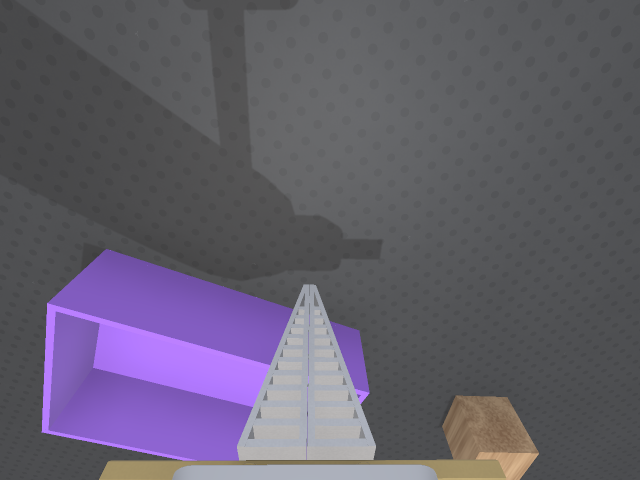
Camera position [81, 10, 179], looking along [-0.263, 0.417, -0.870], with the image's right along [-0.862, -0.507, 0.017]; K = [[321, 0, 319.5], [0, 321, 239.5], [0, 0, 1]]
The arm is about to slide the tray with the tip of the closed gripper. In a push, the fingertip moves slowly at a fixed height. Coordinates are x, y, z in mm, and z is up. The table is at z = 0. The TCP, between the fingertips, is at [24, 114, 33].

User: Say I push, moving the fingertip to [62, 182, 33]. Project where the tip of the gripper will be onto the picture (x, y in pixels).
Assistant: [204, 343]

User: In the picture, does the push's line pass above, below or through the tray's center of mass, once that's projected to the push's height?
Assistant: Above it

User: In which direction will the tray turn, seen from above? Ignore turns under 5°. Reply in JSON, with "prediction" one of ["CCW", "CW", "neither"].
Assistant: {"prediction": "CCW"}
